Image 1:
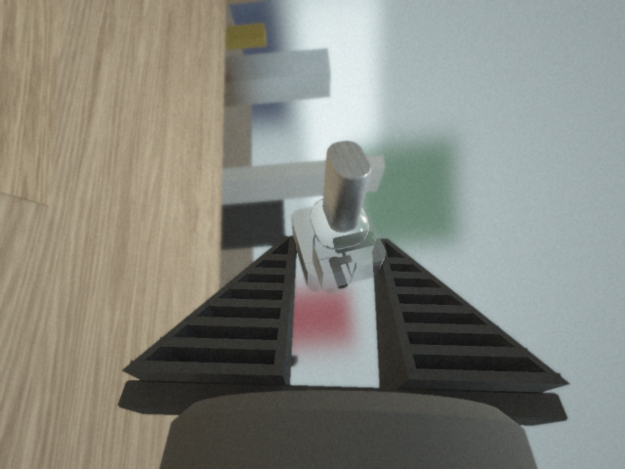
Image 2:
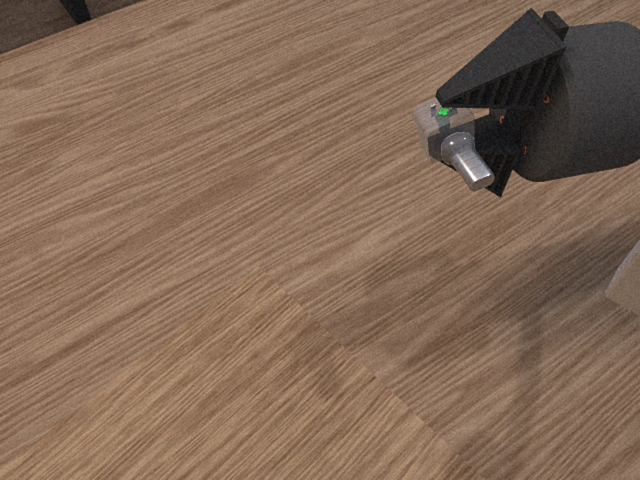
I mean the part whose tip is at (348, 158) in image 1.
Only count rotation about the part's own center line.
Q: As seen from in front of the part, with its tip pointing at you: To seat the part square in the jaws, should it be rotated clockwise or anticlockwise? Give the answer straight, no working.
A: Clockwise
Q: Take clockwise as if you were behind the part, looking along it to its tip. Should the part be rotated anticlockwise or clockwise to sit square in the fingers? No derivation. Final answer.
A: Anticlockwise
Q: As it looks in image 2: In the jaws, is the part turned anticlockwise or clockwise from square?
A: Anticlockwise
